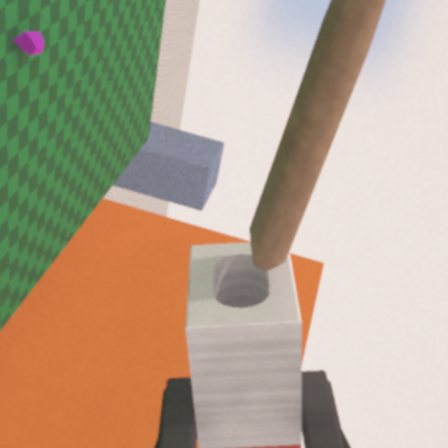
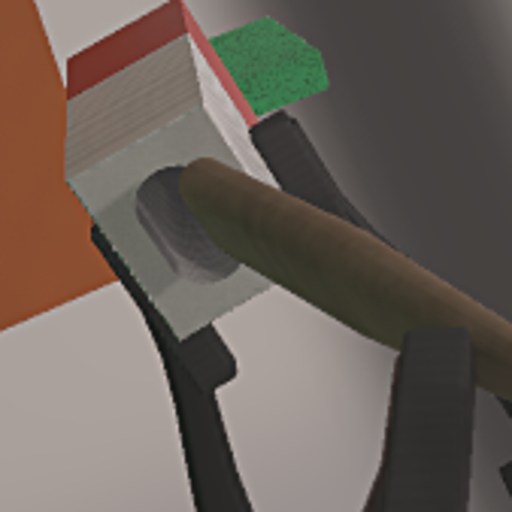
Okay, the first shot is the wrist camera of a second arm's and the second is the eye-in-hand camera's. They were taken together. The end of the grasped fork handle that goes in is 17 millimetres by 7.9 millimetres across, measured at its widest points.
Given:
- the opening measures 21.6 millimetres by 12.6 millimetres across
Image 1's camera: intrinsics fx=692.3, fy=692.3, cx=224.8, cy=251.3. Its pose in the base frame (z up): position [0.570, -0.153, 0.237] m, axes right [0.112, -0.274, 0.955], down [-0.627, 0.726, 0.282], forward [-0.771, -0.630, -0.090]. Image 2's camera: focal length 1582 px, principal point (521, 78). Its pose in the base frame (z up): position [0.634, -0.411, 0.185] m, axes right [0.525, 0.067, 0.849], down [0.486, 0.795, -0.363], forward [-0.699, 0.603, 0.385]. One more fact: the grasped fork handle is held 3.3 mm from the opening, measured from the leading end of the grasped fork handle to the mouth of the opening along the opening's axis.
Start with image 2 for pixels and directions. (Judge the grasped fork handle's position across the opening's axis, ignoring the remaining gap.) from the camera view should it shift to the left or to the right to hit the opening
to the left
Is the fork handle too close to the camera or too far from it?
Too close
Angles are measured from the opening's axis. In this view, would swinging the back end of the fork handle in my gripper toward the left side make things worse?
No
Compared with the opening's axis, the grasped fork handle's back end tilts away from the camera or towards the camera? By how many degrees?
Towards, 8 degrees
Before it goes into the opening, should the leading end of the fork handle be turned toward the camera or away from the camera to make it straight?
toward
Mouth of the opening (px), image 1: (240, 279)
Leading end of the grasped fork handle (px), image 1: (261, 257)
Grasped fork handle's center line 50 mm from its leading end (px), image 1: (341, 44)
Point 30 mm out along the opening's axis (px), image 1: (234, 156)
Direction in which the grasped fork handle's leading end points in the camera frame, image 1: [-0.28, 0.82, 0.49]
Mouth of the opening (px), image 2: (191, 225)
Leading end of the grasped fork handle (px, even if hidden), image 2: (210, 200)
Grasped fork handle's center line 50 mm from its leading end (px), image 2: (354, 278)
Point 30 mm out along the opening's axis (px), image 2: (206, 314)
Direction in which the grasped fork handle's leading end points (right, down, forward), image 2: [-0.53, -0.13, 0.84]
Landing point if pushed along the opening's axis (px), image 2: (208, 192)
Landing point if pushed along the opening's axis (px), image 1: (262, 269)
